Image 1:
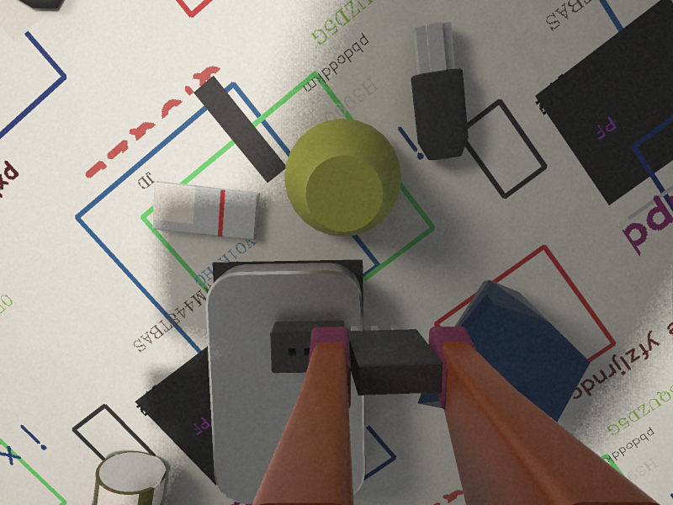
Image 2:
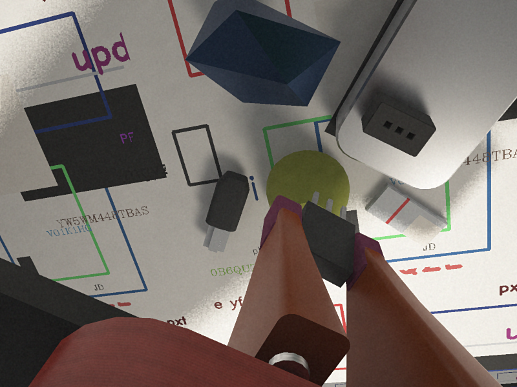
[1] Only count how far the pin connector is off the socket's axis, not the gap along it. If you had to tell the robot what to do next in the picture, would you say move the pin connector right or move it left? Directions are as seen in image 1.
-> I'd say move it left.
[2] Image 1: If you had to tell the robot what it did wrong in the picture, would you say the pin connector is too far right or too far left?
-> I'd say it's too far right.
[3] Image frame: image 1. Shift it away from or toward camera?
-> Away
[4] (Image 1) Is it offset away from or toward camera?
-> Toward
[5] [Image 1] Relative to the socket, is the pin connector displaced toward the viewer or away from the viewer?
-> Toward the viewer
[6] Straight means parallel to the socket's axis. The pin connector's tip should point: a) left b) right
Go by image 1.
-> b
